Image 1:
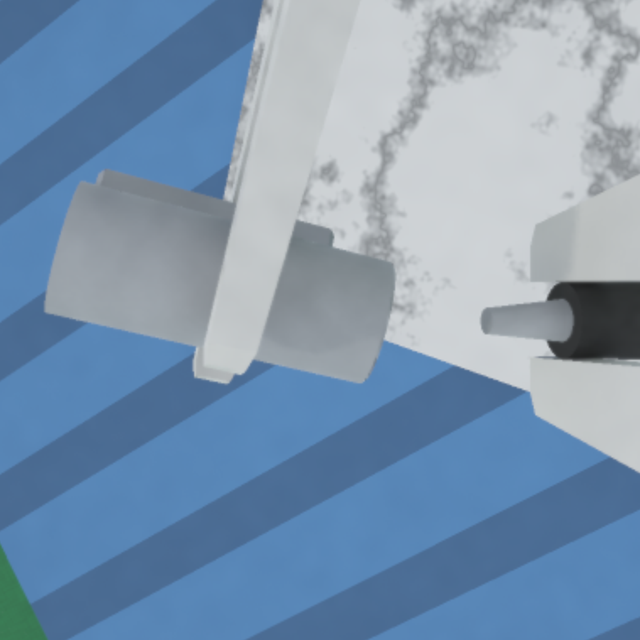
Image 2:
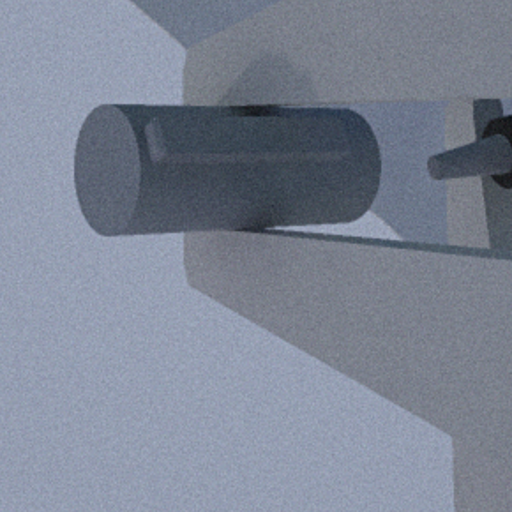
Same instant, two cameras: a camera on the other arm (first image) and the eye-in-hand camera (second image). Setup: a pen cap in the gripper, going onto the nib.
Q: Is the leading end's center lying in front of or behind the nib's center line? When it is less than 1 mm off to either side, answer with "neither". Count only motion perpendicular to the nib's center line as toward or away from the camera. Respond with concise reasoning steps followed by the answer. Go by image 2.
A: Image 2: leading end at [343, 165], nib at [433, 168]
Image 1: leading end at [377, 323], nib at [486, 321]
Let g be the gap along the axis, d the offset away from image 2's camera, and s the offset downward in image 2
s ≈ -2.4 mm
In image 2 it looks 9.9 mm out along the axis: 0.87 g + 0.49 d = 9.9
In image 1 it looks 0.1 mm across the axis (down is positive): 0.98 d - 0.22 s = 0.1
Solving: g = 11.6 mm, d = -0.4 mm
=> neither
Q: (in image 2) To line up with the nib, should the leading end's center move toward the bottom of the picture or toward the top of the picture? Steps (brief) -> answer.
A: Leading end at [343, 165], nib at [433, 168]
Gap along the axis ≈ 11.6 mm
Pushed straight on, it lands at [431, 147]
Its miss has a component of 20.6 px toward the top of the picture
Scale that way ≈ 8.49 px/mm
Offset = 20.6 / 8.49 = 2.4 mm
=> down
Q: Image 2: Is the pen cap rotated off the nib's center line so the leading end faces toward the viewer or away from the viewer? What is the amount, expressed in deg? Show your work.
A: If it were straight, the pen cap would be seen about 65° from end-on
It's seen about 49° from end-on
Its rear end leans 65 - 49 = 16° toward the viewer, so its leading end points away from the viewer
=> away, 16°
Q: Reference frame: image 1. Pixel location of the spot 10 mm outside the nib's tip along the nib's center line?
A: [400, 321]
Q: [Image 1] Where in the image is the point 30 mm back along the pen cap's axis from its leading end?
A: [76, 249]
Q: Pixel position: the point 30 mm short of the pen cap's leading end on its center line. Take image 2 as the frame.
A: [115, 170]
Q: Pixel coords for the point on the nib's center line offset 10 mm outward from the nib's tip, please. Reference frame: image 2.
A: [358, 184]
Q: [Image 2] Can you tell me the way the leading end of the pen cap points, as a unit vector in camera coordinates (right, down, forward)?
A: [0.80, -0.01, 0.60]
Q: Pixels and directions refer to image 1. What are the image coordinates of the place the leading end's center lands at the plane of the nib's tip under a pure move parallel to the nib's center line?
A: [476, 322]
